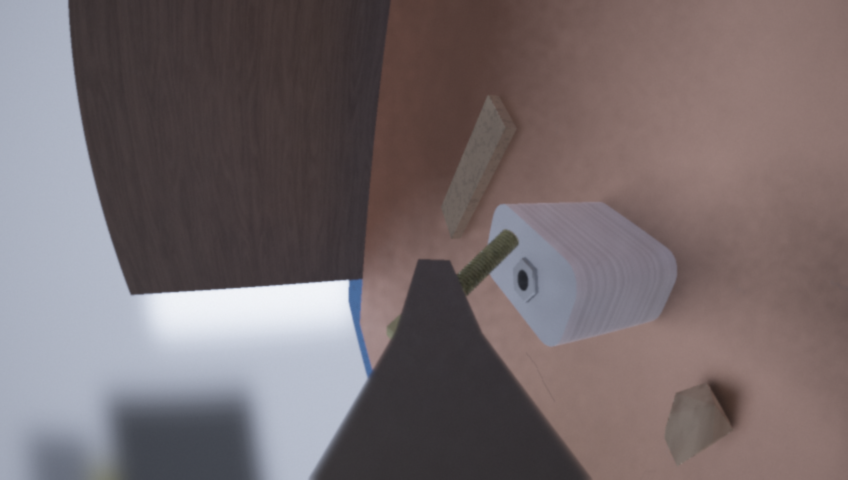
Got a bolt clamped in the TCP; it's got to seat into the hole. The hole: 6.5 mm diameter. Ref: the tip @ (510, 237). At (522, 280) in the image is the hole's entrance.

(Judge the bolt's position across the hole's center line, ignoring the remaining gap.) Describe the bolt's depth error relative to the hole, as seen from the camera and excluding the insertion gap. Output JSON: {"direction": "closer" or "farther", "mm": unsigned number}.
{"direction": "closer", "mm": 11}
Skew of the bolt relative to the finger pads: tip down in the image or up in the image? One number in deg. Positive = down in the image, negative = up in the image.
-30
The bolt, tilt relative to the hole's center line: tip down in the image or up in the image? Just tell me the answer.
Up
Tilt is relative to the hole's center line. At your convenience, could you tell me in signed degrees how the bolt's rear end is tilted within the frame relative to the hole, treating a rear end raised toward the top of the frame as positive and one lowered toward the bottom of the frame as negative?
-35°
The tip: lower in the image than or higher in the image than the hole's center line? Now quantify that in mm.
12 mm higher
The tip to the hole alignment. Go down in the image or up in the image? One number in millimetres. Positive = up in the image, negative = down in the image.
-12
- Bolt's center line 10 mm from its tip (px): (486, 261)
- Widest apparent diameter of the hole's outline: 22 px
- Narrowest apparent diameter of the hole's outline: 11 px
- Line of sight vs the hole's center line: 59 degrees
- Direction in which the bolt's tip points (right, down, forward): [0.70, -0.61, 0.37]
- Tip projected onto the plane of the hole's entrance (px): (540, 235)
